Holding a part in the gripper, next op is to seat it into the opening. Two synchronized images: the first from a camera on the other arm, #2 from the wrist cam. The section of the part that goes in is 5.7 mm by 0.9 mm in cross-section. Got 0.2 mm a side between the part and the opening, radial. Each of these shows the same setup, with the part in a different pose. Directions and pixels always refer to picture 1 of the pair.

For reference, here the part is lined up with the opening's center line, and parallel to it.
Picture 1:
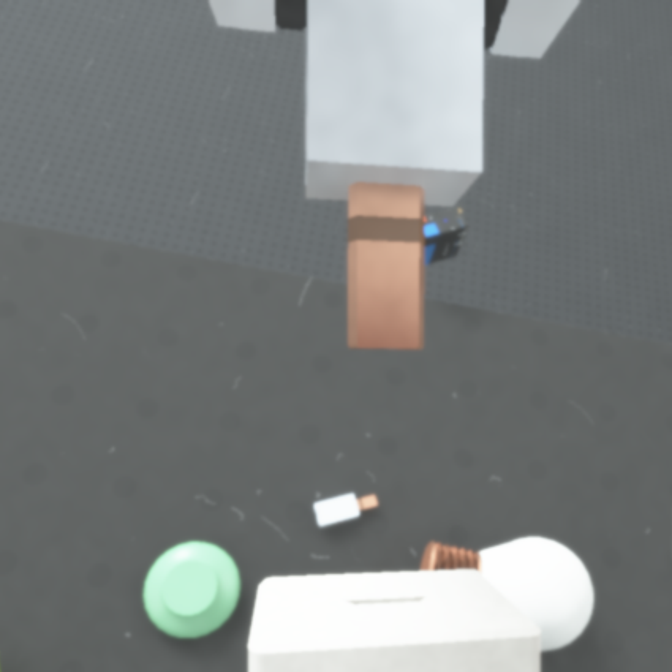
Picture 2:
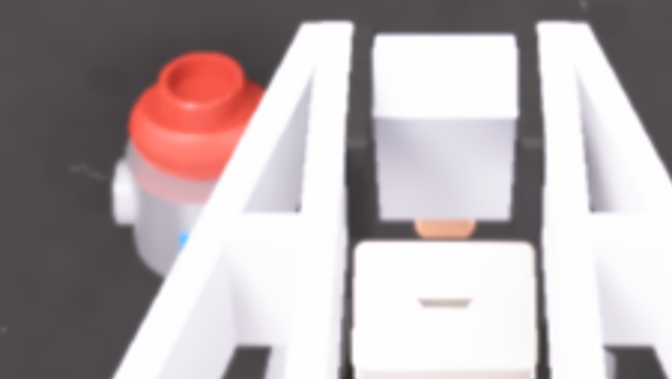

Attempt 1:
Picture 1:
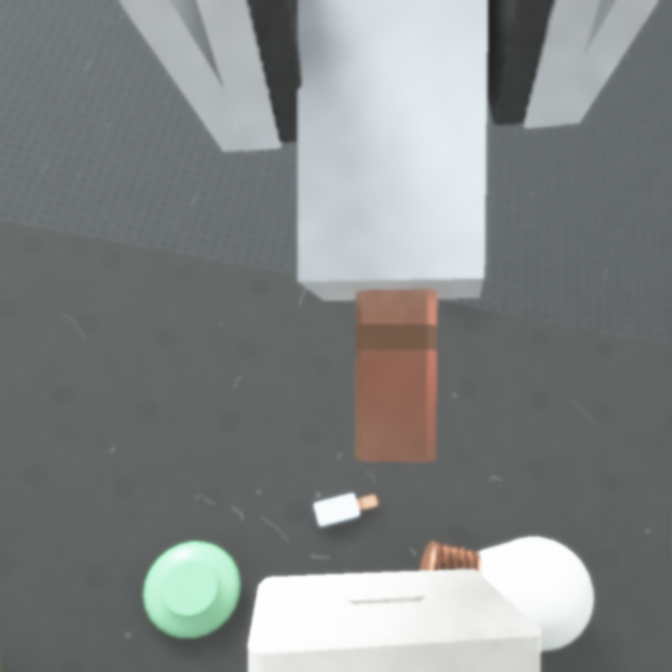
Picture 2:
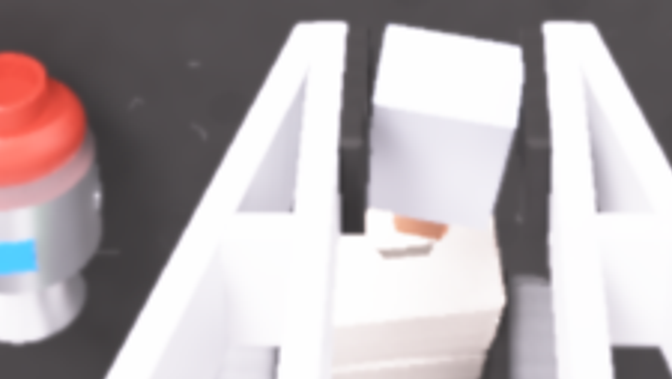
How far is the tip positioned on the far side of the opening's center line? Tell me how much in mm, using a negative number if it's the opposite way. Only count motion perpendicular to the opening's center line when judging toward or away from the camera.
-2.5
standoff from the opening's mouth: 10.7 mm

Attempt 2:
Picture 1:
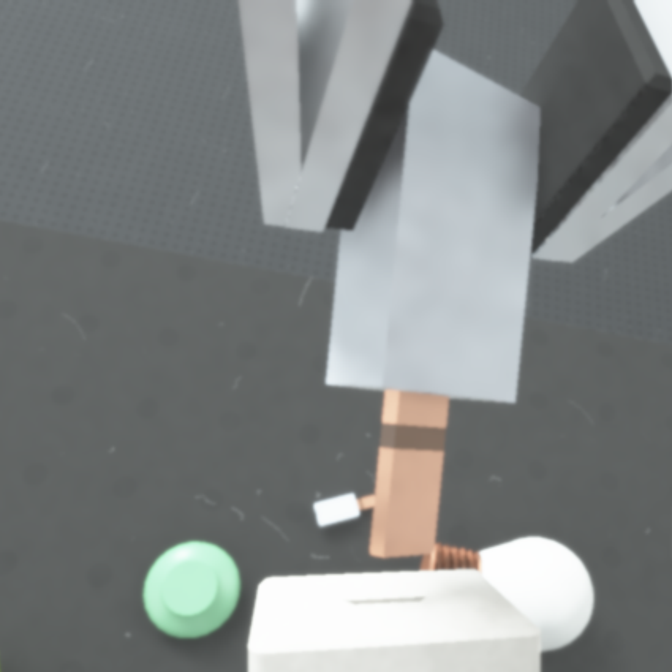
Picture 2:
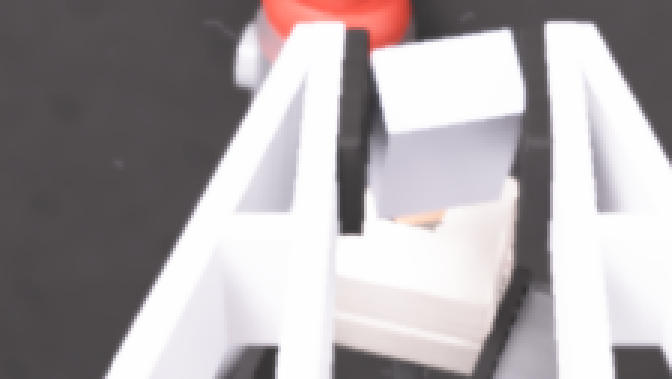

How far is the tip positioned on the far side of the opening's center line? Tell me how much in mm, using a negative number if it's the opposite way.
-0.7
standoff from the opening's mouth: 3.7 mm

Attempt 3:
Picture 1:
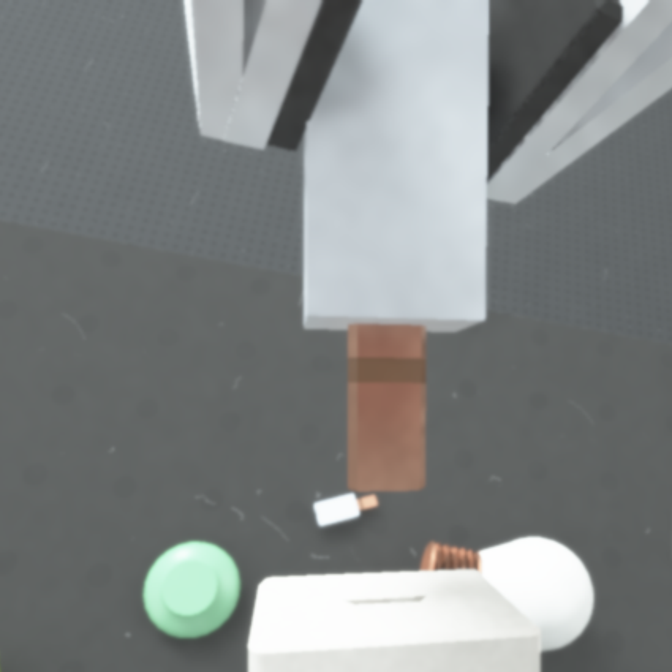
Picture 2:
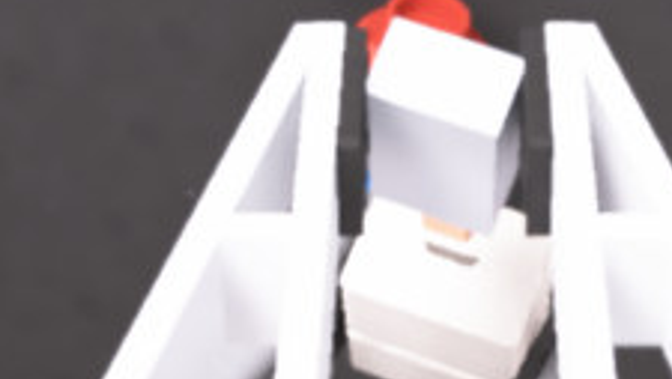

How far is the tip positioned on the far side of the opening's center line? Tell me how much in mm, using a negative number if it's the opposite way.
-1.4
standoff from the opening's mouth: 8.5 mm
